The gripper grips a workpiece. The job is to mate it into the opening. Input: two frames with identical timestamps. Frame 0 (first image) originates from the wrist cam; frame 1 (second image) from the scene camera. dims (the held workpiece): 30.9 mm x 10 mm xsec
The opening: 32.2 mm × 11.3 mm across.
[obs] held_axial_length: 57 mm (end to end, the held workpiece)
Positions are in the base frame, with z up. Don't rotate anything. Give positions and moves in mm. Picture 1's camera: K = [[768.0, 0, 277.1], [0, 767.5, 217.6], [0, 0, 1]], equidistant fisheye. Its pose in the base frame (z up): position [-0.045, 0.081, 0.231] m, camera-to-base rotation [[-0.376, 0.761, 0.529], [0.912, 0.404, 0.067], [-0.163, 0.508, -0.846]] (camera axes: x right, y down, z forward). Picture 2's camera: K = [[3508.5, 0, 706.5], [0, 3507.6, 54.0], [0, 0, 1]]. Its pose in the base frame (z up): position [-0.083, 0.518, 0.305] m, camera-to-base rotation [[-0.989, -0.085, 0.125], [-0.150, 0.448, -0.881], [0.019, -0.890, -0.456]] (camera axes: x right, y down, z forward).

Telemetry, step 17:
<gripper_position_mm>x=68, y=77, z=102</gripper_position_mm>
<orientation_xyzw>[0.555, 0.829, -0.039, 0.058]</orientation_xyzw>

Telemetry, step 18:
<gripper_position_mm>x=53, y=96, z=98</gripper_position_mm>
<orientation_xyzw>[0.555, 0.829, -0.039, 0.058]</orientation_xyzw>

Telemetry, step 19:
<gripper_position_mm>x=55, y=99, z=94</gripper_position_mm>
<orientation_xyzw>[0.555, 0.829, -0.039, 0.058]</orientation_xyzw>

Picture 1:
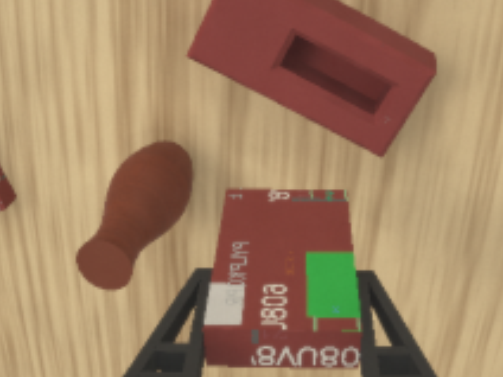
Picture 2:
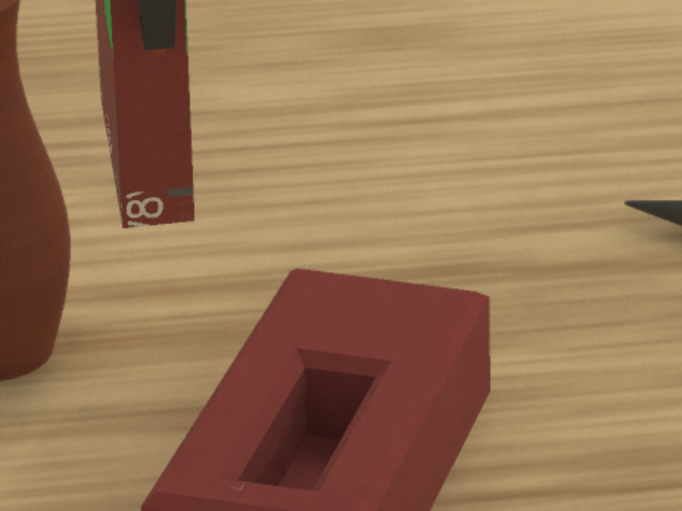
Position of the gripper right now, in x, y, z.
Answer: x=55, y=99, z=94
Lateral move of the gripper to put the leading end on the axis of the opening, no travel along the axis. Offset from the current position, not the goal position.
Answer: x=-22, y=-1, z=0
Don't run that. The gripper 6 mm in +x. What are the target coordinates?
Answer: x=61, y=99, z=94
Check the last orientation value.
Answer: [0.555, 0.829, -0.039, 0.058]
